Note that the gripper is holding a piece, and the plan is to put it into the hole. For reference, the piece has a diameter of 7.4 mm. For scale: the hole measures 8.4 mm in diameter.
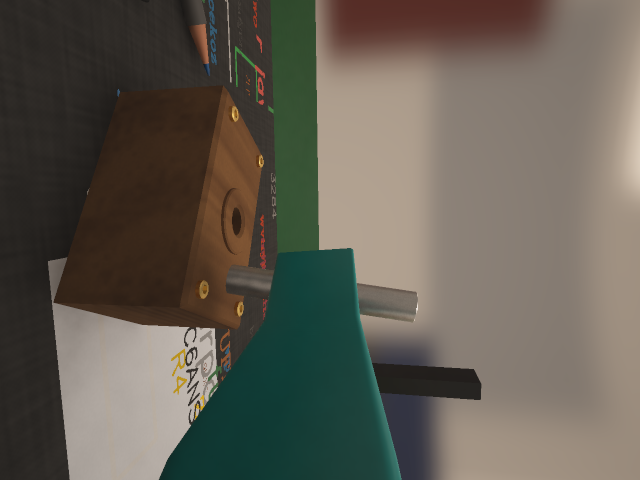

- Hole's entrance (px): [238, 221]
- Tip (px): [231, 278]
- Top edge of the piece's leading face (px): [233, 264]
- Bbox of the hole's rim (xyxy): [233, 207, 244, 235]
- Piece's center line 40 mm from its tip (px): [391, 303]
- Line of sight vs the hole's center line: 68 degrees
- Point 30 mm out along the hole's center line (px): [339, 221]
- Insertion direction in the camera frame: [-0.99, -0.01, 0.17]
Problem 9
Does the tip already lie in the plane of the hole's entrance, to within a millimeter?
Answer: No
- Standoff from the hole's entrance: 5.0 mm
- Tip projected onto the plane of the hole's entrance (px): [212, 278]
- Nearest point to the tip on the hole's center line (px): [254, 221]
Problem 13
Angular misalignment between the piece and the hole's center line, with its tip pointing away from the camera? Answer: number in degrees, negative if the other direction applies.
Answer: -5
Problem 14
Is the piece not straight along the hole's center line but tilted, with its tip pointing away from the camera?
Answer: No
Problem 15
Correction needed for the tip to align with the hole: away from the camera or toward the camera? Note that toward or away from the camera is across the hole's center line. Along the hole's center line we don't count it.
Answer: Away
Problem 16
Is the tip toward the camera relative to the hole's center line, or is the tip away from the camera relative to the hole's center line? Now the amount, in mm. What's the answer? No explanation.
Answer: Toward, 16.9 mm
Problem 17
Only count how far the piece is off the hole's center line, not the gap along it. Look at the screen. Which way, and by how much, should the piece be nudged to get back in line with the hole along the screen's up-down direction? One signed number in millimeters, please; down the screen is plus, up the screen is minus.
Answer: -15.7 mm
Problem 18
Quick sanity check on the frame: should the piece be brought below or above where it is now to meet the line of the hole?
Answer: Above
